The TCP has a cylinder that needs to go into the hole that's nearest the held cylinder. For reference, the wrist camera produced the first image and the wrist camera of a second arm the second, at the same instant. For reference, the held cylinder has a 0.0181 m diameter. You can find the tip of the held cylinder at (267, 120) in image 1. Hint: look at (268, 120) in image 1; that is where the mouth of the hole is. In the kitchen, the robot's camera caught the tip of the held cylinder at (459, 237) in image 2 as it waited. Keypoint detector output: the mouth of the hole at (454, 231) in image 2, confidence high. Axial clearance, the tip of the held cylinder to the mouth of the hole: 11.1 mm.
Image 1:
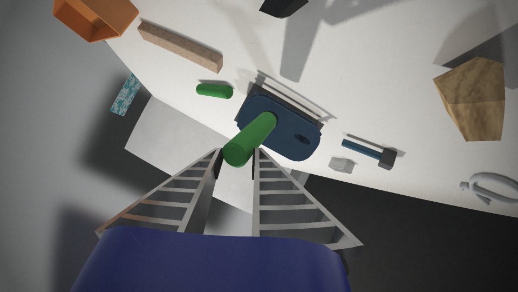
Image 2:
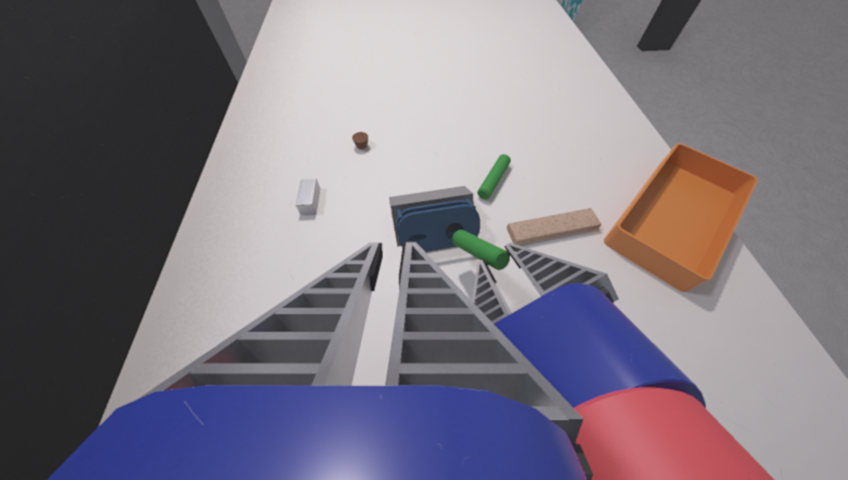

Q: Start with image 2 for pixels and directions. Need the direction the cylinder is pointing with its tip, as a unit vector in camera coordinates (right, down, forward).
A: [-0.37, -0.25, 0.90]

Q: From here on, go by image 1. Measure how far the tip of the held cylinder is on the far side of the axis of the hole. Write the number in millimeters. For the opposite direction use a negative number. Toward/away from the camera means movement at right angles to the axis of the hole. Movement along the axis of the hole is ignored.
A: -3.5

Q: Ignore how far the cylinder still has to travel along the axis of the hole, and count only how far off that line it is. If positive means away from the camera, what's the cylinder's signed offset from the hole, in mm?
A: -3.5 mm

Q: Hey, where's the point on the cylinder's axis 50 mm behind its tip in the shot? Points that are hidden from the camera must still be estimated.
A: (248, 140)

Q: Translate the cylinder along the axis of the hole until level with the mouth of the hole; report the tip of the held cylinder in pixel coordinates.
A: (268, 116)

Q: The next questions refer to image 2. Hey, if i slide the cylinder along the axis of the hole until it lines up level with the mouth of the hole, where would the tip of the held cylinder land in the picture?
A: (456, 233)

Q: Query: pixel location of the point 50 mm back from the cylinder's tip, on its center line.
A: (485, 251)

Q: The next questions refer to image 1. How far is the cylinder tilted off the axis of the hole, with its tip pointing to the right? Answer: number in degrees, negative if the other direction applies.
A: +14

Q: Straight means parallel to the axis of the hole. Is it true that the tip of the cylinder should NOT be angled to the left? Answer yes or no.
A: no

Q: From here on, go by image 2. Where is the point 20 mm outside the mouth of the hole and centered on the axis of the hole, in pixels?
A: (459, 239)

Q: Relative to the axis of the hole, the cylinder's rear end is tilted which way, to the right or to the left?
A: right

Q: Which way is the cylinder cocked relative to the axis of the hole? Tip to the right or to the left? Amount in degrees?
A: left, 12°

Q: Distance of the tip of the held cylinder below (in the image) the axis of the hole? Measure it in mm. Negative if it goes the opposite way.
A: +2.8
